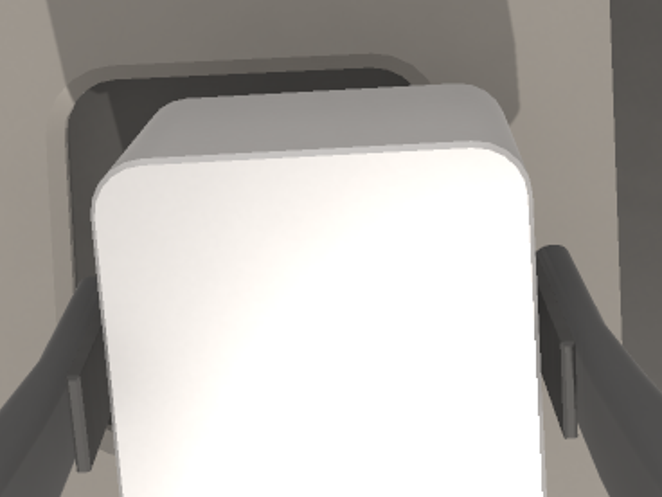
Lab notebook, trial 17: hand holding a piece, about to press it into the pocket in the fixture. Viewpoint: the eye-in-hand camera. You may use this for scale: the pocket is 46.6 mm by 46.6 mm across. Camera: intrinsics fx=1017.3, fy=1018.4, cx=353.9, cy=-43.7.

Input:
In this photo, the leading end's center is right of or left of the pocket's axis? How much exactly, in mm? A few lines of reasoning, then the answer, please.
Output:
Leading end at [333, 263], pocket at [251, 256]
Gap along the axis ≈ 4.3 mm
Pushed straight in, it lands at [334, 252]
Its miss has a component of 81.4 px right
Scale that way ≈ 7.82 px/mm
Offset = 81.4 / 7.82 = 10.4 mm
Answer: Right, 10.4 mm

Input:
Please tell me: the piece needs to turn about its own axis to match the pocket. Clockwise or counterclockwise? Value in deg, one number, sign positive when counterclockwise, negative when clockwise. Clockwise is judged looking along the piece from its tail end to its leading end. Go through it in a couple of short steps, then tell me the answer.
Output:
Across its leading end, its midline runs from [161, 271] to [508, 254]
Matched to the pocket, that would run from [161, 268] to [508, 258]
So it's rolled about 1° counterclockwise
Answer: -1

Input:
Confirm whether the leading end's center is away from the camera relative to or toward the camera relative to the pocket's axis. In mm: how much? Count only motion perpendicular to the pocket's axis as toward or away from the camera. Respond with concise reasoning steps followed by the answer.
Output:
Leading end at [333, 263], pocket at [251, 256]
Gap along the axis ≈ 4.3 mm
Pushed straight in, it lands at [334, 252]
Its miss has a component of 16.5 px toward the camera
Scale that way ≈ 7.75 px/mm
Offset = 16.5 / 7.75 = 2.1 mm
Answer: Toward, 2.1 mm

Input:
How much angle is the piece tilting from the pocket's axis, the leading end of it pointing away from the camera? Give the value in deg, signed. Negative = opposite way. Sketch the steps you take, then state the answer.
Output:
If it were straight, the piece would be seen about 19° from end-on
It's seen about 24° from end-on
Its tail end leans 24 - 19 = 5° away from the camera, so its leading end points toward the camera
Answer: -5

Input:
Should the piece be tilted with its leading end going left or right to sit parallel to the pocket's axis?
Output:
Left

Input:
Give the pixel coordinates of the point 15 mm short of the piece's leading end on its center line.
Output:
[326, 322]

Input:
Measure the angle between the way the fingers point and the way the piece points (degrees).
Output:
4 degrees

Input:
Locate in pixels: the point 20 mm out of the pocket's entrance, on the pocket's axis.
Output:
[234, 317]
